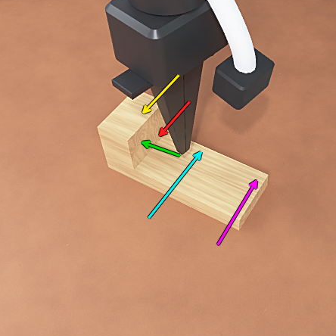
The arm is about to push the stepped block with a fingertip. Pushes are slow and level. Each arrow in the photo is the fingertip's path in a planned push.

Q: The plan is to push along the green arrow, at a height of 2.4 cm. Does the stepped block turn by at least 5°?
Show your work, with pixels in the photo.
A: The push goes from (179, 155) to (142, 142).
In the photo, it goes mostly left.
The center of mass is at (168, 156). Projected to the push's height, it's at (167, 151).
The push's line passes through the center of mass.
Pushing left, through the center of mass, slides it with almost no turn.
Answer: No
